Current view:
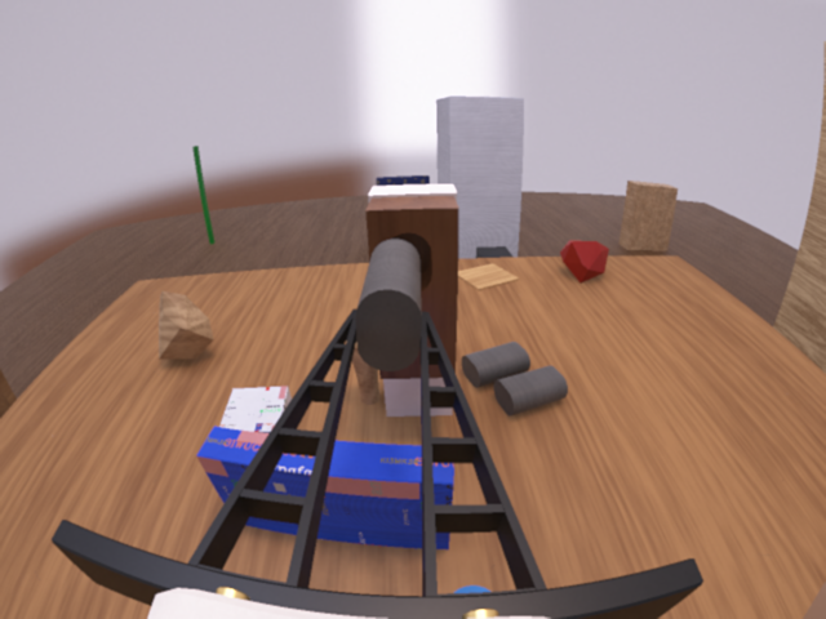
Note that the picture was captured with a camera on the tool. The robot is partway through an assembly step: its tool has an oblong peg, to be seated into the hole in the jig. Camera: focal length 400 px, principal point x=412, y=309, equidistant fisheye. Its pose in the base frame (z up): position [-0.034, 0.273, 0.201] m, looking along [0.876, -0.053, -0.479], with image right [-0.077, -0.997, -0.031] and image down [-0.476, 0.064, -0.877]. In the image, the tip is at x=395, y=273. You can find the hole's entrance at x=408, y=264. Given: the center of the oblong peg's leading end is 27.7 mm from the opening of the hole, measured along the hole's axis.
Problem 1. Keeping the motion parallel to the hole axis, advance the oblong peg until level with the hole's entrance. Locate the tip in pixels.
x=397, y=250
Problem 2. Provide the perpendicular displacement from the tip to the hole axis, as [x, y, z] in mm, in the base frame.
[-0.4, -4.9, -7.6]
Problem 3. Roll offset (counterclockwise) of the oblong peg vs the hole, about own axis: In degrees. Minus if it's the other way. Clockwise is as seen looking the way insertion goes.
-4.1
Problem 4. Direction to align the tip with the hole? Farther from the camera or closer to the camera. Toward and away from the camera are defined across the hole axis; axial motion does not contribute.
Farther
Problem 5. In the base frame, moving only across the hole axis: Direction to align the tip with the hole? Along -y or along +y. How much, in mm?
-y, 5 mm
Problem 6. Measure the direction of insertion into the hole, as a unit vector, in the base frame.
[1.00, -0.08, 0.00]
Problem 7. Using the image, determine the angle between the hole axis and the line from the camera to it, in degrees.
22.3°
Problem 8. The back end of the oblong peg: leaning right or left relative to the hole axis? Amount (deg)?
0.0°
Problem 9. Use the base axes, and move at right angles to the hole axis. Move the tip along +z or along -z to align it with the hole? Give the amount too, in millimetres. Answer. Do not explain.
-z, 8 mm
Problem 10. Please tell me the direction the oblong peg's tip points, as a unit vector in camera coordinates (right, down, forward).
[0.01, -0.48, 0.88]
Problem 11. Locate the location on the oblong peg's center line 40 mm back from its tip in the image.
x=389, y=321
